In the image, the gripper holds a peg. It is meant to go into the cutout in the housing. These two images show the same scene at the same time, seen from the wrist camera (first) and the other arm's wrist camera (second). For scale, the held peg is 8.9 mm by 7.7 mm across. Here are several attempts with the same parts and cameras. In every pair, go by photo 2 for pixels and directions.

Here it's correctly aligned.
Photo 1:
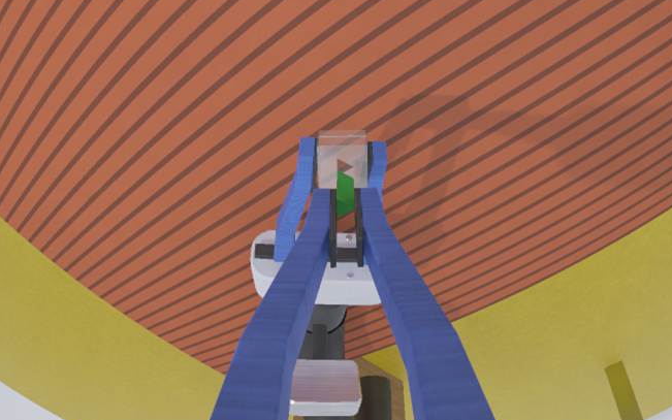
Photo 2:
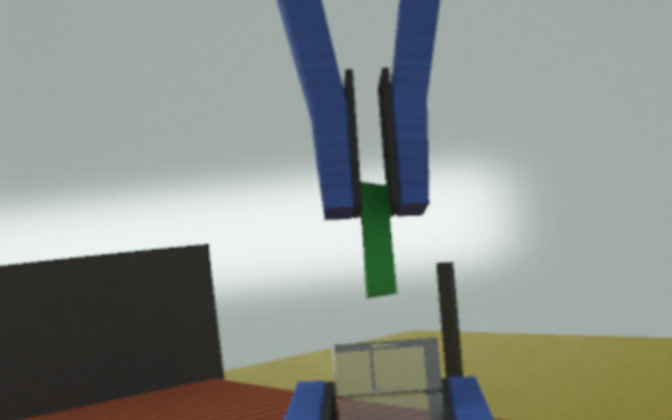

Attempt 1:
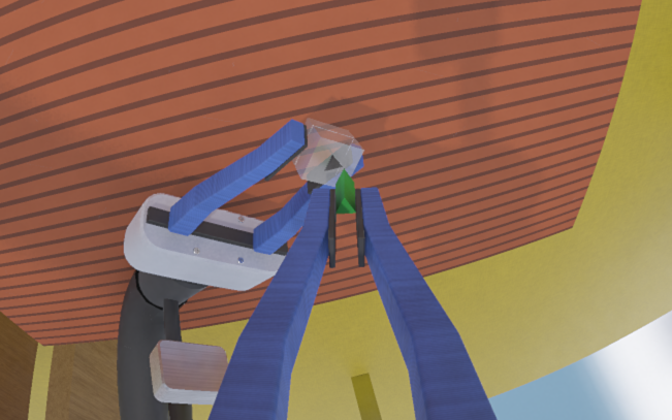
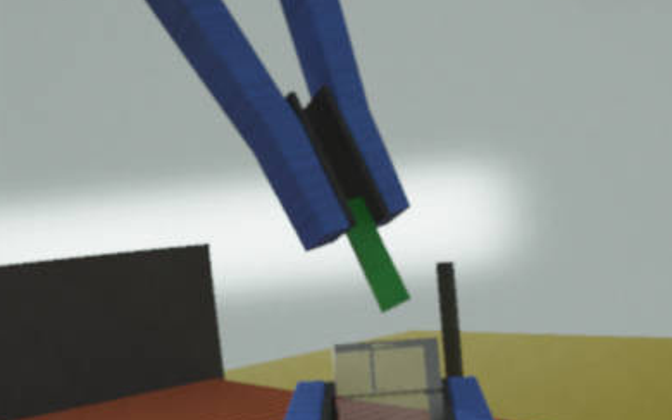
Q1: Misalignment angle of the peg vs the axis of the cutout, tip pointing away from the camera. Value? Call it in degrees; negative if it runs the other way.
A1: +4

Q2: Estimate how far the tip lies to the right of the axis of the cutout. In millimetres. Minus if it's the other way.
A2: +3.7

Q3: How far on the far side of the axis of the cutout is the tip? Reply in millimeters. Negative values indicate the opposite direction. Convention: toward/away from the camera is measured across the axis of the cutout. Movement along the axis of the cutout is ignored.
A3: -1.0

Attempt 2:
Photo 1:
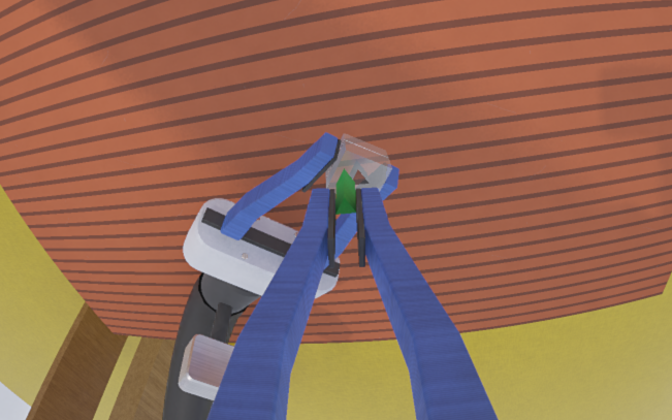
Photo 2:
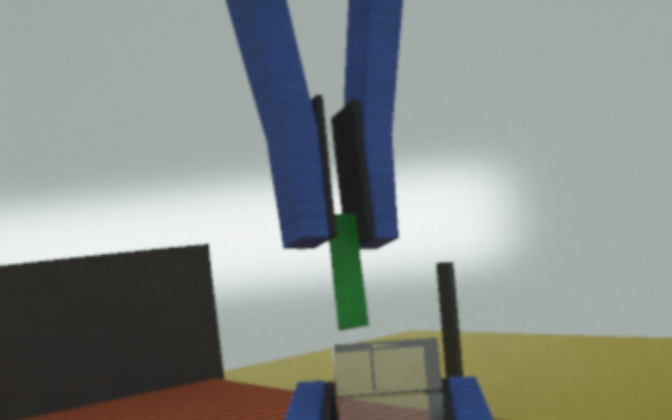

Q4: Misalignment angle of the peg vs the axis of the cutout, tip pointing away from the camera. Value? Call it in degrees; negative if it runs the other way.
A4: 0

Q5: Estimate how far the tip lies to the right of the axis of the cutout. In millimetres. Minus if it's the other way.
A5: -7.8

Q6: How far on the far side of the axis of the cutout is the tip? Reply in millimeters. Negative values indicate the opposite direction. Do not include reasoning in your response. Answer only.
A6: -0.4

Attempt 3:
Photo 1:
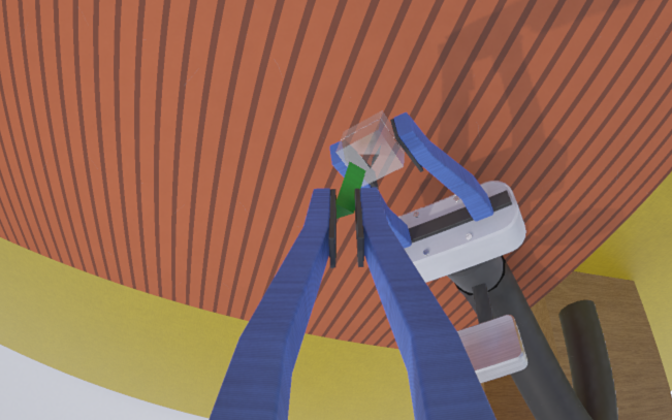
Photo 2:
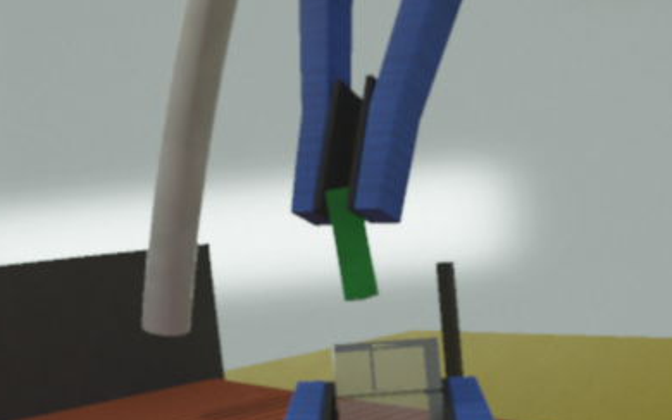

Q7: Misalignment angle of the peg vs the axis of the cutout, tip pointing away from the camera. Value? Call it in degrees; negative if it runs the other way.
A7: +4

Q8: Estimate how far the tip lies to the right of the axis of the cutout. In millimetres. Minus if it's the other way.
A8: -4.1

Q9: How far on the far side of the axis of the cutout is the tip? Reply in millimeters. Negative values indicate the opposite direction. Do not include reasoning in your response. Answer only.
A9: +4.0

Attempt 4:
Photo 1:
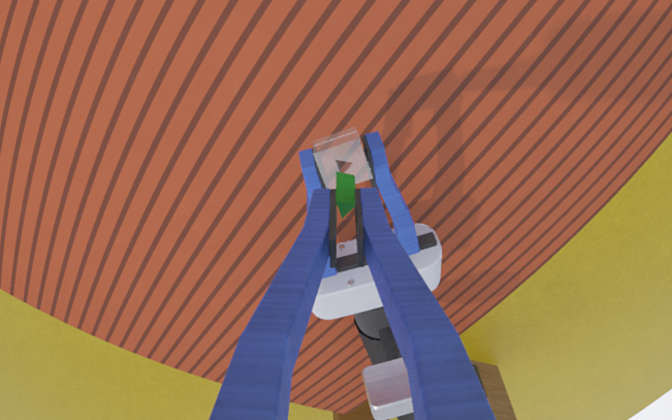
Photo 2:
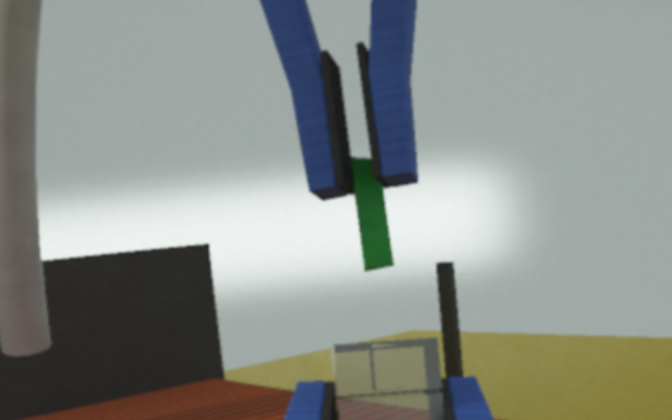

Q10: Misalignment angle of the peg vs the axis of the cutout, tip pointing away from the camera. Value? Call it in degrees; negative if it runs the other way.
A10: +2

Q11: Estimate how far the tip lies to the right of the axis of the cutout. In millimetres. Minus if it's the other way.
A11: -0.1

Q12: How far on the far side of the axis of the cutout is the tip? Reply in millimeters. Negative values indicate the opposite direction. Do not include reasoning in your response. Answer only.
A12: +1.7

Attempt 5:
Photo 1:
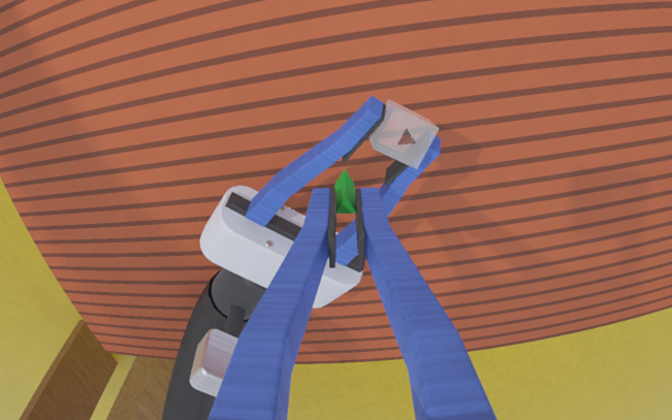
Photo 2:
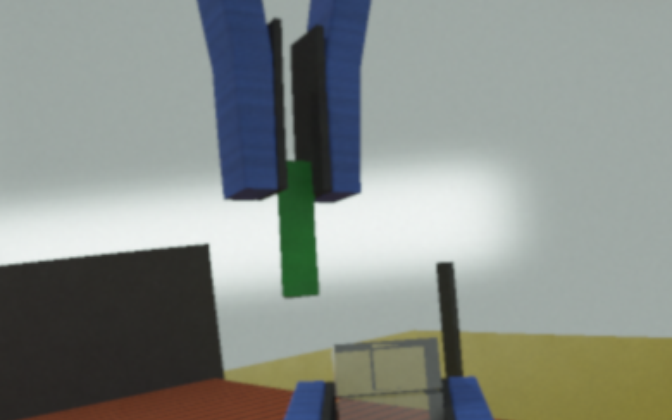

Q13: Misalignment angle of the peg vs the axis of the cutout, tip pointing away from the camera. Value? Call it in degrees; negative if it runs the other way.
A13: +5

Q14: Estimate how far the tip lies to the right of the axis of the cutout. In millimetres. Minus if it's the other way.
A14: -18.9

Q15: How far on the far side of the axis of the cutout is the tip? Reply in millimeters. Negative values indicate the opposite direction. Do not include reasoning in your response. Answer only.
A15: -29.4
